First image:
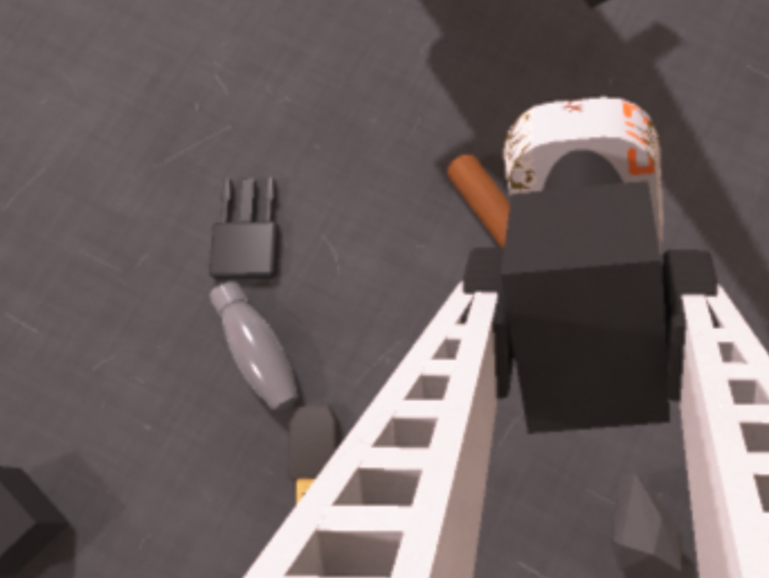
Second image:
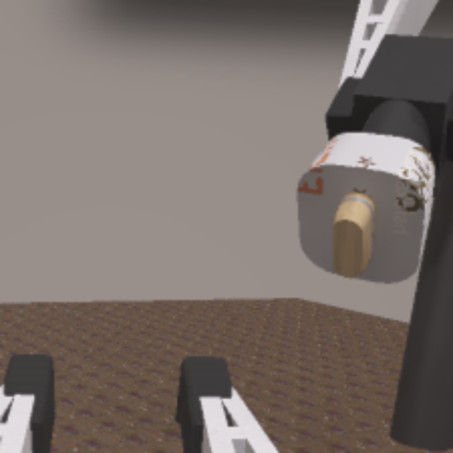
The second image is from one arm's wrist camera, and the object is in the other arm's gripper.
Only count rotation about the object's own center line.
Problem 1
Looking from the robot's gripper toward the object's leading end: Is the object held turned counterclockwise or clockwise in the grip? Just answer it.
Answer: counterclockwise
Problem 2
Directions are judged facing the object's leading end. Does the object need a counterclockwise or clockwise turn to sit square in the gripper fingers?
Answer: counterclockwise
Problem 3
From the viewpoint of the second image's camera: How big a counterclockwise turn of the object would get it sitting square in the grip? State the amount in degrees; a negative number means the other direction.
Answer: 6
